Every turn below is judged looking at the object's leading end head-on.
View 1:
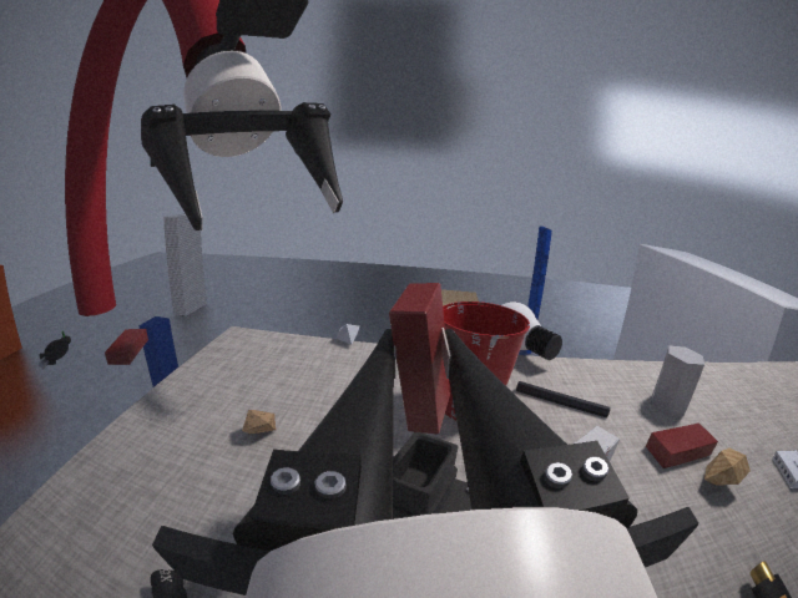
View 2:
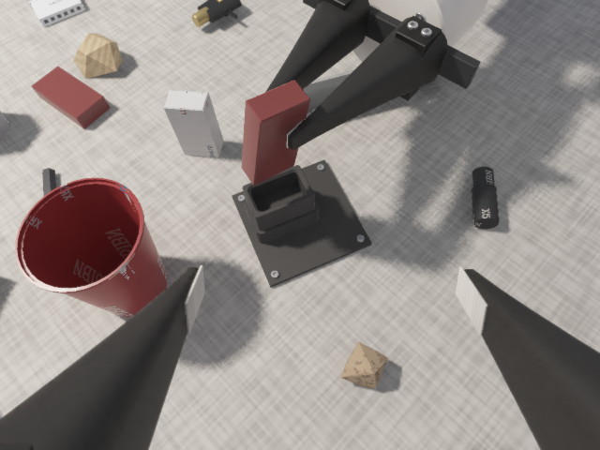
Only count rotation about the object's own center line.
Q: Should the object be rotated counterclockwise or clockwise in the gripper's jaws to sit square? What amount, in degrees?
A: clockwise, 17°
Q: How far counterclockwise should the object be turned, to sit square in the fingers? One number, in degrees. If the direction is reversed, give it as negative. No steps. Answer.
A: -17
